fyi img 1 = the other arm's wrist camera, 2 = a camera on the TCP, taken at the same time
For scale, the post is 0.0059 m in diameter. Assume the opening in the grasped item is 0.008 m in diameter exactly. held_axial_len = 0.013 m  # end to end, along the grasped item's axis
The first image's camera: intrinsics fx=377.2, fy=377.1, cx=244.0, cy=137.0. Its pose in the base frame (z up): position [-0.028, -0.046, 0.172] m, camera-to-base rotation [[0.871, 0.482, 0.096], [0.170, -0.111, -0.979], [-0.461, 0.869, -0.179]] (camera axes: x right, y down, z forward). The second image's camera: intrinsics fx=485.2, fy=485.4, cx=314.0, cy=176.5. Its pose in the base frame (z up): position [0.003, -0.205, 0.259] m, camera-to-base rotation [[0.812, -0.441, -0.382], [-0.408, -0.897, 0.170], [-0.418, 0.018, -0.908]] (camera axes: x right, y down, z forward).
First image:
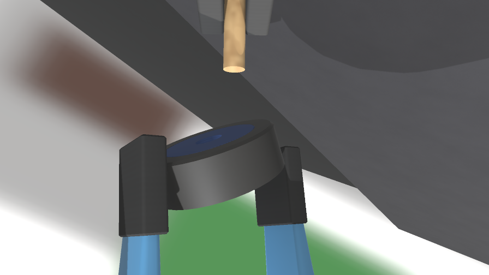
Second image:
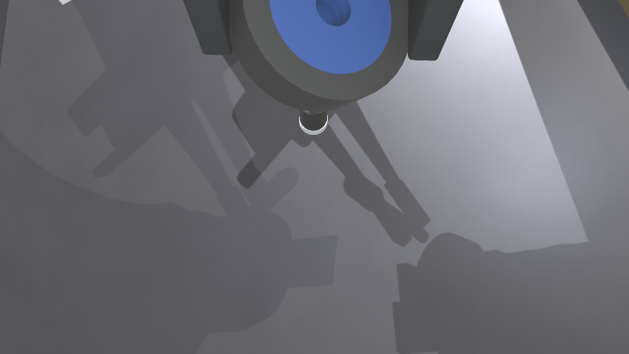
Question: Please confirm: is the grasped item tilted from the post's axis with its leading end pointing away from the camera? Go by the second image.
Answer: Yes

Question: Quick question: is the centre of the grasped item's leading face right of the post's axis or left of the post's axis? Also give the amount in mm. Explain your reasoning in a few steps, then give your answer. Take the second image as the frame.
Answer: Leading end at x=309, y=29, post at x=312, y=19
Gap along the axis ≈ 18.0 mm
Pushed straight on, it lands at x=310, y=61
Its miss has a component of 3.3 px left
Scale that way ≈ 3.72 px/mm
Offset = 3.3 / 3.72 = 0.9 mm
Answer: Left, 0.9 mm

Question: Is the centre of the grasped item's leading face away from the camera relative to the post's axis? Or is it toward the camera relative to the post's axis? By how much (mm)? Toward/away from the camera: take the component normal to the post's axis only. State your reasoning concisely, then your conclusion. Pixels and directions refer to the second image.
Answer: The second image: leading end at x=309, y=29, post at x=312, y=19
The first image: leading end at x=208, y=139, post at x=234, y=69
Let g be the gap along the axis, d the offset away from the second image's camera, and s the offset to the right in the second image
s ≈ -0.9 mm
In the second image it looks -2.2 mm out along the axis: 0.48 g + 0.88 d + 0.01 s = -2.2
In the first image it looks 20.2 mm out along the axis: 0.96 g - 0.25 d + 0.15 s = 20.2
Solving: g = 18.0 mm, d = -12.3 mm
Answer: Toward, 12.3 mm
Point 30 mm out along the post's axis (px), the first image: x=232, y=181
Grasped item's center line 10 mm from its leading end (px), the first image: x=218, y=171
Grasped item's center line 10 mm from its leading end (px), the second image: x=328, y=12
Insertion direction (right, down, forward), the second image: [0.00, 0.19, 0.98]
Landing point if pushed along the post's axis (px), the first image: x=209, y=79

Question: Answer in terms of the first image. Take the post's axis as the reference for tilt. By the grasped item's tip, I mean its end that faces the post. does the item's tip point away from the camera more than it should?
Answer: no

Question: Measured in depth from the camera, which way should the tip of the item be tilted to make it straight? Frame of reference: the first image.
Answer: Away from the camera
